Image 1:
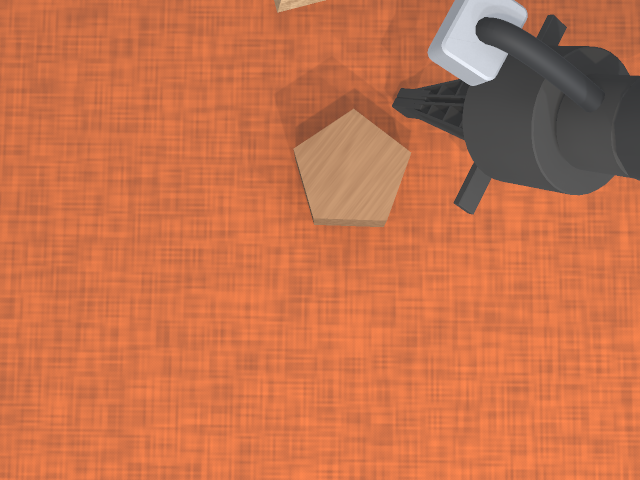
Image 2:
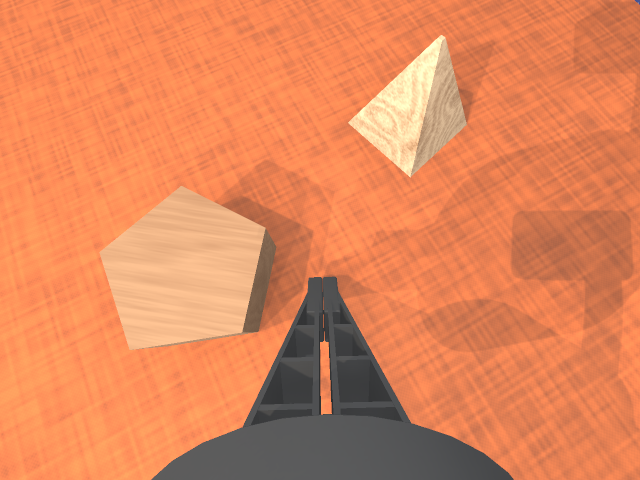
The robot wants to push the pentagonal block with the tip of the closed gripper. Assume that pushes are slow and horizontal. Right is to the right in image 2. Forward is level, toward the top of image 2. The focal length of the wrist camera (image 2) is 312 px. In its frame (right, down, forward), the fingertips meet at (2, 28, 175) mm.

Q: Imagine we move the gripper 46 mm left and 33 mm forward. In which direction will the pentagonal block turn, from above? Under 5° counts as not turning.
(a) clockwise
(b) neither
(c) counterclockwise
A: c

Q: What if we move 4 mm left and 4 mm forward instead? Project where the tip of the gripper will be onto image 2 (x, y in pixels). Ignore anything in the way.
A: (315, 282)
